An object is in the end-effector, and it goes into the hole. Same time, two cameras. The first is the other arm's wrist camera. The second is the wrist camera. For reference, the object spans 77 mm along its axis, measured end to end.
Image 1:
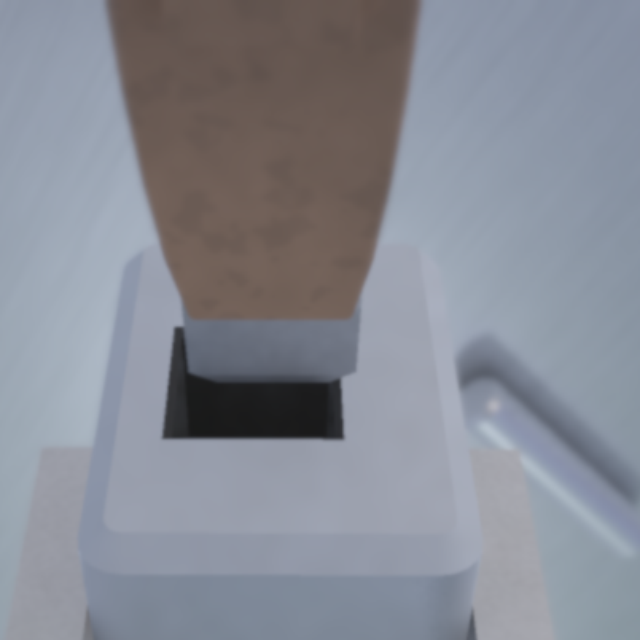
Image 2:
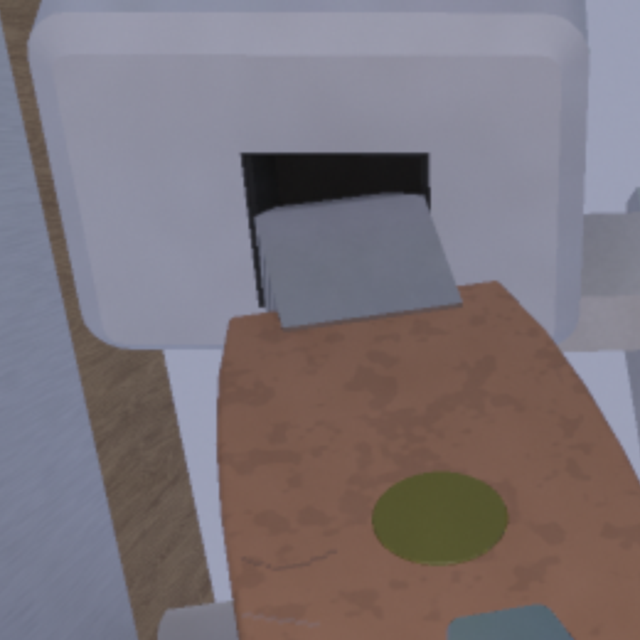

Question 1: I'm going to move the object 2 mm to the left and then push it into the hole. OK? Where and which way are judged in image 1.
No. Swing the object's back end 13 deg away from the viewer, pivoting on its leading end. Then make that move, and guide it straight in.

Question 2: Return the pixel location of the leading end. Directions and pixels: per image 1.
[273, 338]

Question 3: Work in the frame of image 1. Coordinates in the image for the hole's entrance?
[254, 380]

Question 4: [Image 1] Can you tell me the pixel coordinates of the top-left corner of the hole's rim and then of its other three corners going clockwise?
[181, 331], [331, 332], [335, 433], [171, 433]

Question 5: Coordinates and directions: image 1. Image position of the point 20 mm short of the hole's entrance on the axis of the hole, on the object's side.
[251, 164]

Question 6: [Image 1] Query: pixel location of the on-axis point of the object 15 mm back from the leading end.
[271, 203]

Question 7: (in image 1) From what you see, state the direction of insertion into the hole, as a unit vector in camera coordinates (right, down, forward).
[0.00, 0.72, 0.69]

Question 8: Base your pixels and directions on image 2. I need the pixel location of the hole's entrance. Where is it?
[340, 233]

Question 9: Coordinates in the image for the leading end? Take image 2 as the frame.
[336, 248]

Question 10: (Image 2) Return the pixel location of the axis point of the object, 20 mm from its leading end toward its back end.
[385, 413]

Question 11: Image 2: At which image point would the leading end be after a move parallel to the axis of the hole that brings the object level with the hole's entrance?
[339, 216]

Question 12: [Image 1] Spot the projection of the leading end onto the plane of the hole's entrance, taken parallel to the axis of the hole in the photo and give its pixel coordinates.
[273, 380]
